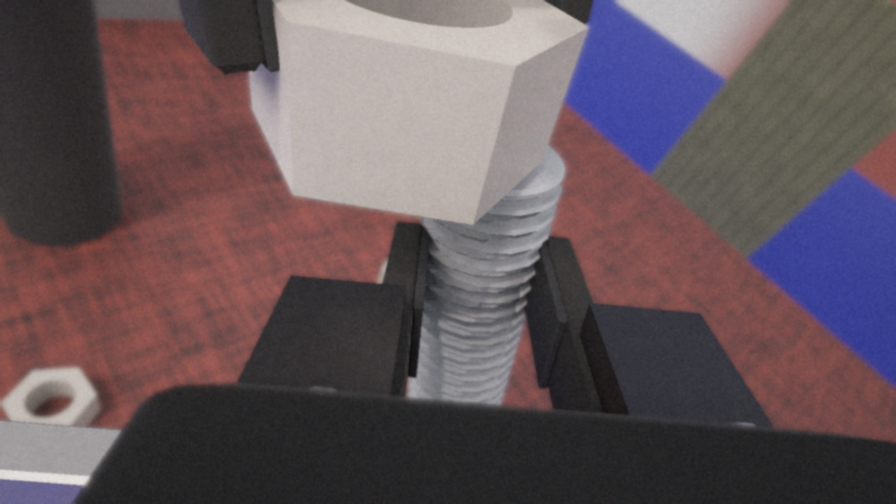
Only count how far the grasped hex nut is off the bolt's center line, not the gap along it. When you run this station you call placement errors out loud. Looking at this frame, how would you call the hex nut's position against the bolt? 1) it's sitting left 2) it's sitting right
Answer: 1
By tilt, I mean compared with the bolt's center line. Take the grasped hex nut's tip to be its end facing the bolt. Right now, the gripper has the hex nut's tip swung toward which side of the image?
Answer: Left
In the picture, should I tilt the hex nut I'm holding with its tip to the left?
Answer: No
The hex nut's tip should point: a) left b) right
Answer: b
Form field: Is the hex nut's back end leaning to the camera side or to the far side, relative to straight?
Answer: The back end leans 1.6° to the camera side.
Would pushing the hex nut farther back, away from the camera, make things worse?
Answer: No
